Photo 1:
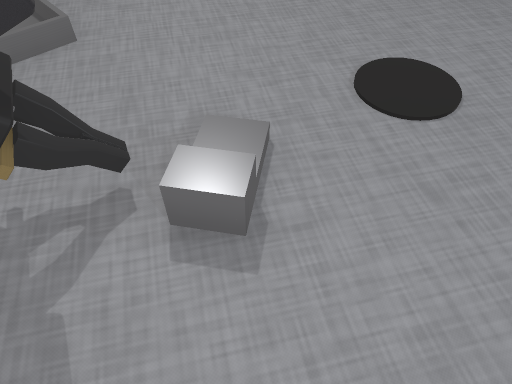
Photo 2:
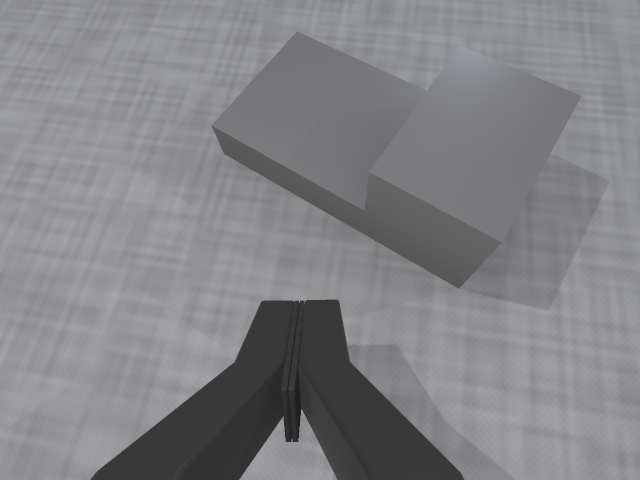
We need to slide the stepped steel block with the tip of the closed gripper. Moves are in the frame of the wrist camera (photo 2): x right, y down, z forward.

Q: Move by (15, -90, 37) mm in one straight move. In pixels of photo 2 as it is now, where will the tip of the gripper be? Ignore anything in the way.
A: (348, 51)

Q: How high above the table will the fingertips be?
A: 27 mm

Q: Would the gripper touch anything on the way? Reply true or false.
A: true
